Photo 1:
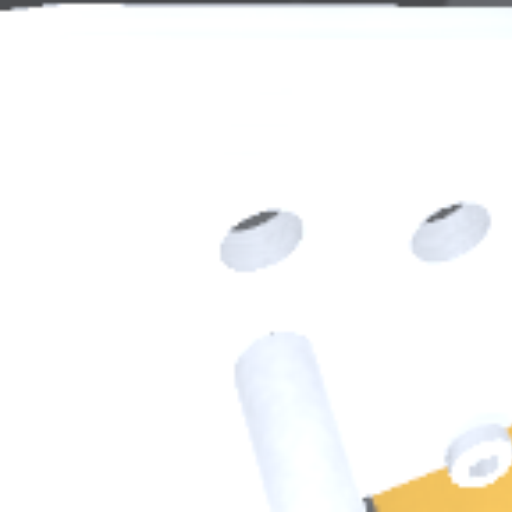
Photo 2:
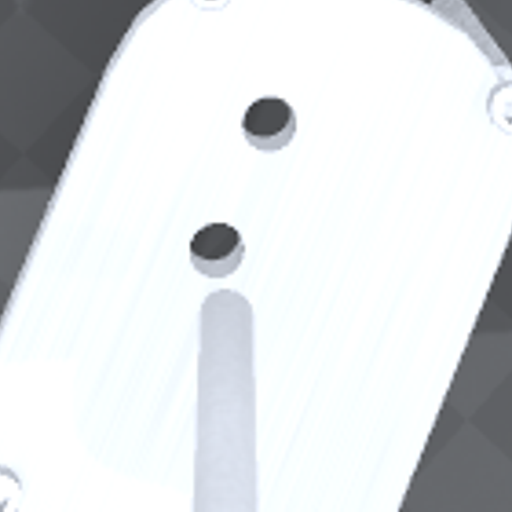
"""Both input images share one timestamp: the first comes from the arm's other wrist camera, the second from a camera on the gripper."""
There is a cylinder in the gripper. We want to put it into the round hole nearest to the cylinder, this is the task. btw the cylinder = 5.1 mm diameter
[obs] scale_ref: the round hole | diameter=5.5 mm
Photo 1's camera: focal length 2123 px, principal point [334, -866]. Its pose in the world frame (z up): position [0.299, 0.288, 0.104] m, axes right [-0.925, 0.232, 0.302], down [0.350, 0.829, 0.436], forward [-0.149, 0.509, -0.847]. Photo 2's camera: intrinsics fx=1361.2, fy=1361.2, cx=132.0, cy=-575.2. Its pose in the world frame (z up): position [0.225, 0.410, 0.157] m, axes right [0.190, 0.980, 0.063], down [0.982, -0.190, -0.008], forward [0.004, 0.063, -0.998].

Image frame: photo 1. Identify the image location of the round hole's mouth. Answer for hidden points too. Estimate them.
[261, 241]
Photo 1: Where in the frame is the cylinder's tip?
[272, 360]
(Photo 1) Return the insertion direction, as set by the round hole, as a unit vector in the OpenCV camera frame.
[-0.30, -0.44, 0.85]
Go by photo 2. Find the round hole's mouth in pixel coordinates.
[216, 250]
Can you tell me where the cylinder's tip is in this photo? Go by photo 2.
[226, 313]
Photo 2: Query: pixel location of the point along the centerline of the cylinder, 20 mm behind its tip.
[225, 479]
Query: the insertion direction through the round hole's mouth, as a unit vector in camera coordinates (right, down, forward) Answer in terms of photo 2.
[-0.06, 0.01, 1.00]
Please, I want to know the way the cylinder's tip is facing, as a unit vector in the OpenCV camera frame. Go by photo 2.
[0.07, -0.01, 1.00]
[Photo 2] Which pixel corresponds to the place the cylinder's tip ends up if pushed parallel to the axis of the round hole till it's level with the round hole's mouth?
[216, 265]
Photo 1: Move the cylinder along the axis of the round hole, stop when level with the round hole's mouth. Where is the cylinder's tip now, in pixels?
[238, 248]
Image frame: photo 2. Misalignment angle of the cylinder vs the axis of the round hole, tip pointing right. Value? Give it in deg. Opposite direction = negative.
8
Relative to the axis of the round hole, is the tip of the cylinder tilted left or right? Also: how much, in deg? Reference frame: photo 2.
right, 8°
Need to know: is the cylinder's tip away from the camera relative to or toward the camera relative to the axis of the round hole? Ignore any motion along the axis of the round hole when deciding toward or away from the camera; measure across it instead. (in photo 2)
away
